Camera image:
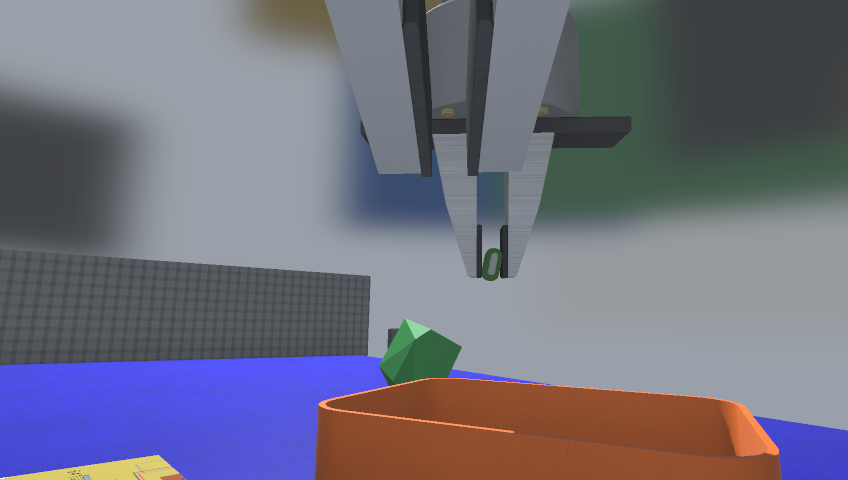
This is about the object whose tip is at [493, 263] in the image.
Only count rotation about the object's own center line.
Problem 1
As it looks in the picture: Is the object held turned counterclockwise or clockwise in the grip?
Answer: clockwise

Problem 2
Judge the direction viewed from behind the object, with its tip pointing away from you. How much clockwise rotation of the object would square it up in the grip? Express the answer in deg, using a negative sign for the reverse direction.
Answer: +11

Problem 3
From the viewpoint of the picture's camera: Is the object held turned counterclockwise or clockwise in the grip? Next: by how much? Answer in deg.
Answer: clockwise, 11°
